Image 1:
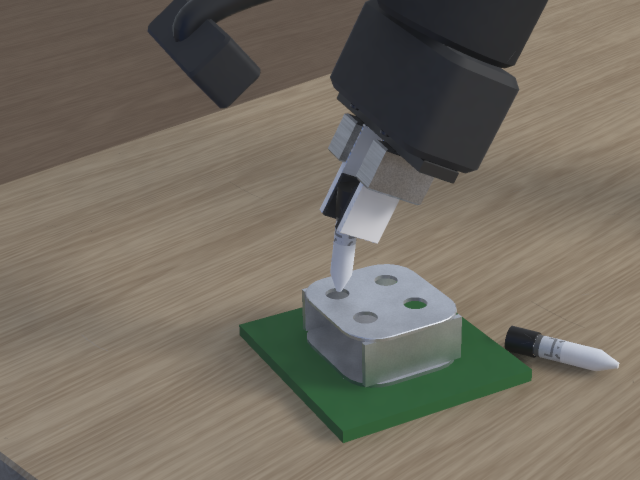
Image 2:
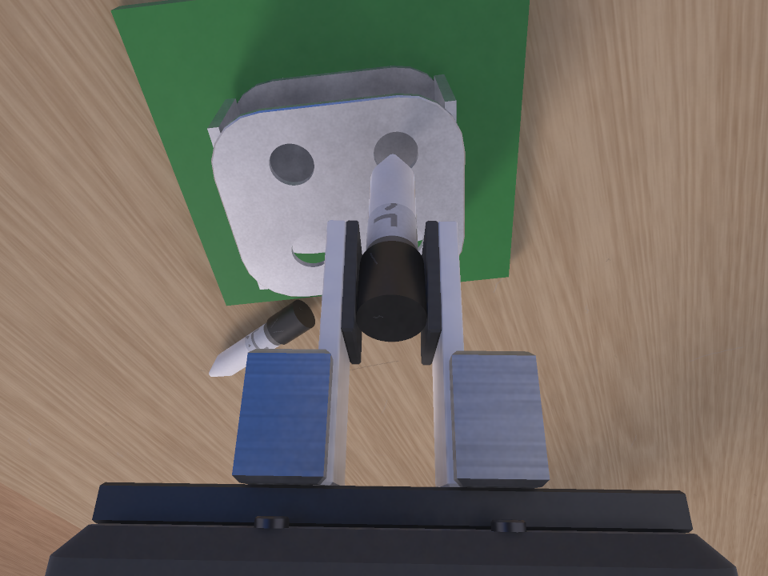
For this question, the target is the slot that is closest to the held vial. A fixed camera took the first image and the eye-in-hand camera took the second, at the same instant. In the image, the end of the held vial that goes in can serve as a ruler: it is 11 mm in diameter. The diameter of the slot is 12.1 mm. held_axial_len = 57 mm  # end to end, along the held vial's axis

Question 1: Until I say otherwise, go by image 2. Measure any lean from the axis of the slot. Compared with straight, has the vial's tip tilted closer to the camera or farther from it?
Closer to the camera.
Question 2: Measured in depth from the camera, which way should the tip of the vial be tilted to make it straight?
Away from the camera
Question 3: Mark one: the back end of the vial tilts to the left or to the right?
left
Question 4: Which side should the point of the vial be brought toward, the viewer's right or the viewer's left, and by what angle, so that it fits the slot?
The viewer's left, 4°
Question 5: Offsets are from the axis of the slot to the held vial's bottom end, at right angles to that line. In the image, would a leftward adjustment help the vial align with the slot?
No
